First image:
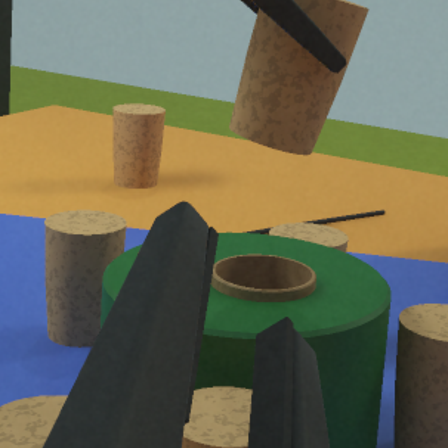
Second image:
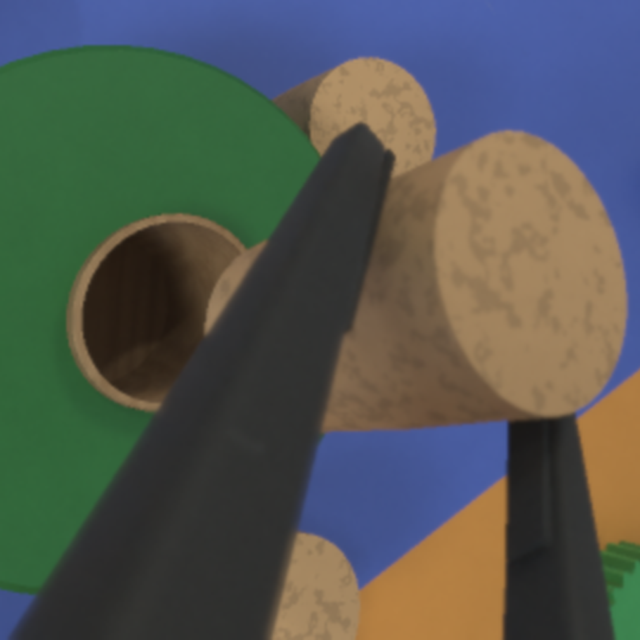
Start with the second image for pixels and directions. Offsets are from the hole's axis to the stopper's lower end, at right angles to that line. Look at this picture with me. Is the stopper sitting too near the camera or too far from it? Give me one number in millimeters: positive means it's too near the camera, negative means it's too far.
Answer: -1.0 mm
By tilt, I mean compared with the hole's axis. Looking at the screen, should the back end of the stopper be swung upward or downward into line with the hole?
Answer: downward
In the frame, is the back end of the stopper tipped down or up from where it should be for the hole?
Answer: up
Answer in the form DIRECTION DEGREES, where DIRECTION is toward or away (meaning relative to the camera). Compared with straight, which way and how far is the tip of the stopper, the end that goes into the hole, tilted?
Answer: toward 10
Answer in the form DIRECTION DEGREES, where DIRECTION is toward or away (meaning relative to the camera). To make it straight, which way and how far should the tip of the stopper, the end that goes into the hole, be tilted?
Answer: away 10
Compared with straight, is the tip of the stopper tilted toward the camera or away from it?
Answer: The tip is tilted 10° toward the camera.
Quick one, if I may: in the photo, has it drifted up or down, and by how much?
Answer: Down, 2.9 mm
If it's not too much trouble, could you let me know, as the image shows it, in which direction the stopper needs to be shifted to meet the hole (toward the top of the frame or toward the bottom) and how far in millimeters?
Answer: Toward the top of the frame, 2.9 mm
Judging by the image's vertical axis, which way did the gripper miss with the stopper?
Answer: Down
